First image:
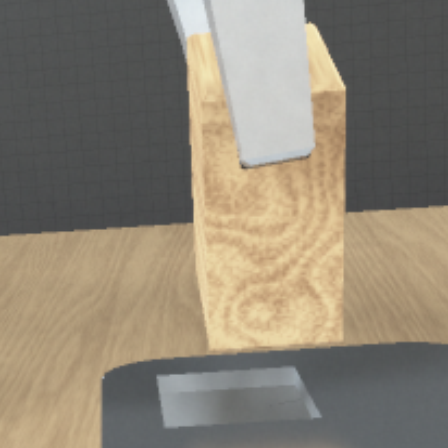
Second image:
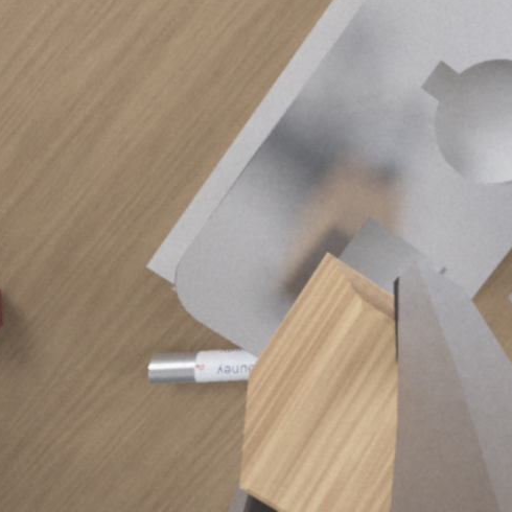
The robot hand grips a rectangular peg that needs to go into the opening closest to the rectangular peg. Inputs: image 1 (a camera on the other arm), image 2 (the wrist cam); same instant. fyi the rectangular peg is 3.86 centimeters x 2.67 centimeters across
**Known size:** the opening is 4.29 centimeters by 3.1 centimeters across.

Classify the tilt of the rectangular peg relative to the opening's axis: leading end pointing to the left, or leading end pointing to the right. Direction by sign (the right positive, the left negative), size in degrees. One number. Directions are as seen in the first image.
-1
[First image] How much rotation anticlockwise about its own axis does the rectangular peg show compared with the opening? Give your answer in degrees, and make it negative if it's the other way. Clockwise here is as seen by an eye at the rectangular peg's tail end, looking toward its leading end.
0
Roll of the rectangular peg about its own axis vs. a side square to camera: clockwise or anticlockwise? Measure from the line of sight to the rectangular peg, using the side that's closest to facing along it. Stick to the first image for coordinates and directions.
Anticlockwise
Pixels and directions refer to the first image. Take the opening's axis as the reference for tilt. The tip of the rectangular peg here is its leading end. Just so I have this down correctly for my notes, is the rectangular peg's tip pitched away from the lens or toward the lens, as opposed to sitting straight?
Away
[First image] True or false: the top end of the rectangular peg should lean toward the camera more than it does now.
False
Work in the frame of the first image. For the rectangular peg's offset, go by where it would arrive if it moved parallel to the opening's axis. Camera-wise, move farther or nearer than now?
Nearer
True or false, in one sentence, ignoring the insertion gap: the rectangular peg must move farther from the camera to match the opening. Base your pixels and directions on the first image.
False, it must not move farther from the camera.
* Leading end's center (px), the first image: [264, 306]
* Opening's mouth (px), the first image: [233, 395]
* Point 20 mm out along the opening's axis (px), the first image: [228, 304]
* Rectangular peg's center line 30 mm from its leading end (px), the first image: [263, 179]
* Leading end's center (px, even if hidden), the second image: [327, 334]
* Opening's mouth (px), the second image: [369, 295]
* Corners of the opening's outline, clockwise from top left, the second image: [369, 216], [447, 269], [369, 371], [291, 321]
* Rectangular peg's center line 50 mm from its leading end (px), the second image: [355, 413]
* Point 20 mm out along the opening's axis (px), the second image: [371, 329]
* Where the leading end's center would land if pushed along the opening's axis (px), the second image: [330, 305]
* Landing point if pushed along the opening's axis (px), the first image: [268, 381]
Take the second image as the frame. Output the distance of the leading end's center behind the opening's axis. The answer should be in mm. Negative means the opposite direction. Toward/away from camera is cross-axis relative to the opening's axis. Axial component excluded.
+3.5
